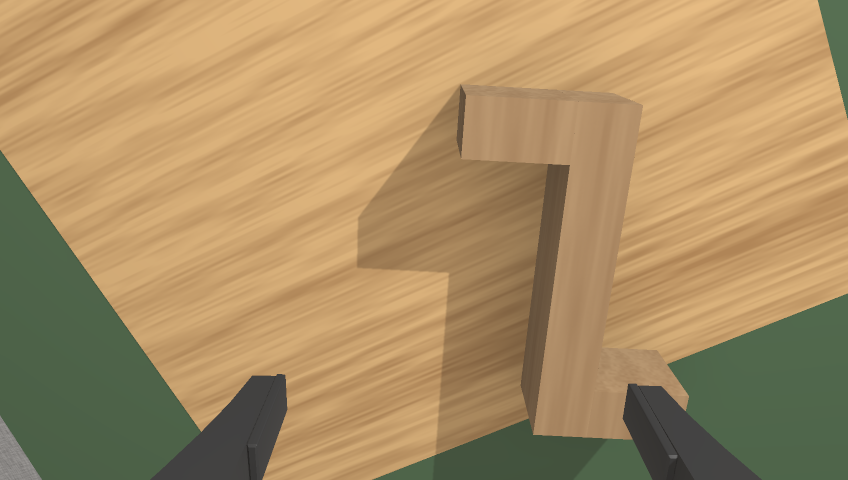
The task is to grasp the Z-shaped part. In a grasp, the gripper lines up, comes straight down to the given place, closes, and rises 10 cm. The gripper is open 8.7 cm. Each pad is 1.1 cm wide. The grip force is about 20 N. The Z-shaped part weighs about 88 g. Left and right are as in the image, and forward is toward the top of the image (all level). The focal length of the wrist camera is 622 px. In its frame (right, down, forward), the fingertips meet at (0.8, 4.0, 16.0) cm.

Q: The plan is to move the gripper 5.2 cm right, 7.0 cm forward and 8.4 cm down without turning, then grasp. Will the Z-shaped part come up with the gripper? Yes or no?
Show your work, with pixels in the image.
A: Open fingertips: (472, 80) and (723, 88)
Their height above the table: 1.7 cm
Way in: a finger hits the Z-shaped part at (469, 101).
Answer: No

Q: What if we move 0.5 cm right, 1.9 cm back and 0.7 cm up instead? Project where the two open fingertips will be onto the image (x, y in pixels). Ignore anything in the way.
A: (306, 469) and (645, 478)
